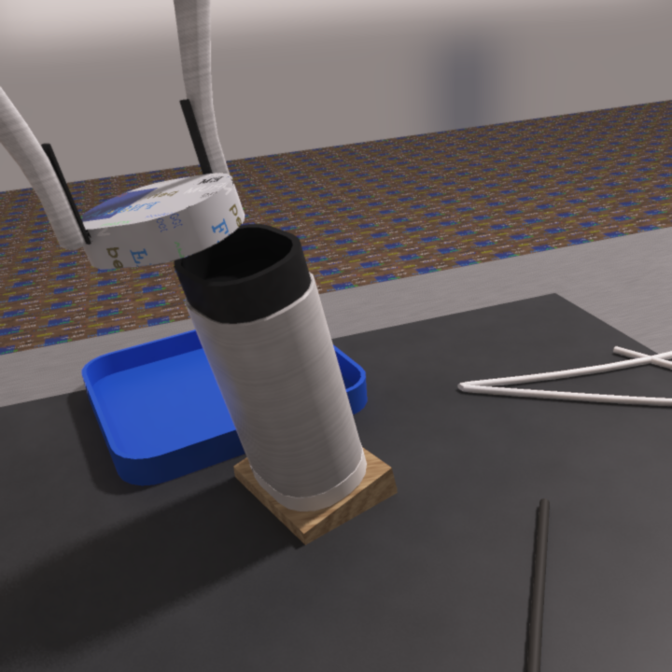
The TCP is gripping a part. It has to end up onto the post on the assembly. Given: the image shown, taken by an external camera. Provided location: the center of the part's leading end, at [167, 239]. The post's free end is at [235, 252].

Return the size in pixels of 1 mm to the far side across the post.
1.1
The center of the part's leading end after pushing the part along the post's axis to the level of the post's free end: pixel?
[180, 271]
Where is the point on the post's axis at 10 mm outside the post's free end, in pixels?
[227, 227]
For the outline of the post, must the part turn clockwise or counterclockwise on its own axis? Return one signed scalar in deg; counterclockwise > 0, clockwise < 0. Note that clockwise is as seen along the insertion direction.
-31
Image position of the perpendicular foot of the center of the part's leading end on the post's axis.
[224, 219]
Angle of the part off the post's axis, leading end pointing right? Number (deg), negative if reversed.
1
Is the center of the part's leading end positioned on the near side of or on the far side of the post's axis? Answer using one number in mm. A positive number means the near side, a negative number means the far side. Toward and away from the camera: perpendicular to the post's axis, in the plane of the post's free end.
0.1
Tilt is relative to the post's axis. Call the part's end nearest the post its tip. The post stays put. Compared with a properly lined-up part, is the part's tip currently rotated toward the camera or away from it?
The tip is rotated 4° toward the camera.
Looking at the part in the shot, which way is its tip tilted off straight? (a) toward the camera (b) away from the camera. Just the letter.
a
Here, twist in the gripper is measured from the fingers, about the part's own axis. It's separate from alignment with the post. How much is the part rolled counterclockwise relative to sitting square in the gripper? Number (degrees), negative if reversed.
25
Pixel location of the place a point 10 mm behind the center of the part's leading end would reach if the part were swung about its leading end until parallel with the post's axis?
[157, 212]
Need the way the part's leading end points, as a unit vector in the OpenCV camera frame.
[0.25, 0.85, 0.46]
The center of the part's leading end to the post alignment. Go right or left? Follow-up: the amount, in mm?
Right, 21.0 mm
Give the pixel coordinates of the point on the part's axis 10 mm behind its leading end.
[157, 212]
